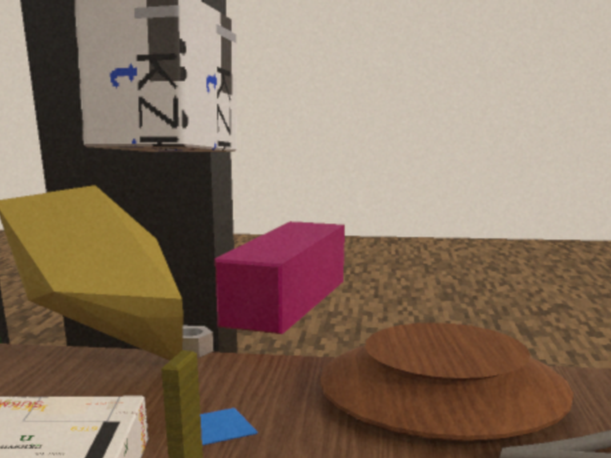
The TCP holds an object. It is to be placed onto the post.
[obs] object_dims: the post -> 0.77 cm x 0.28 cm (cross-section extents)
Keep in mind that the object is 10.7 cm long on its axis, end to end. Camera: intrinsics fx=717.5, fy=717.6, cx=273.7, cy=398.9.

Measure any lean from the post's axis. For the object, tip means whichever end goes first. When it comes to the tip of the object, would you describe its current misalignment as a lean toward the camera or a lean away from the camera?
Toward
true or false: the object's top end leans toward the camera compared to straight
false
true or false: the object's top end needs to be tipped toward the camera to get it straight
true
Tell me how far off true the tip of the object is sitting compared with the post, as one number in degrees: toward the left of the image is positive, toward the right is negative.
2°
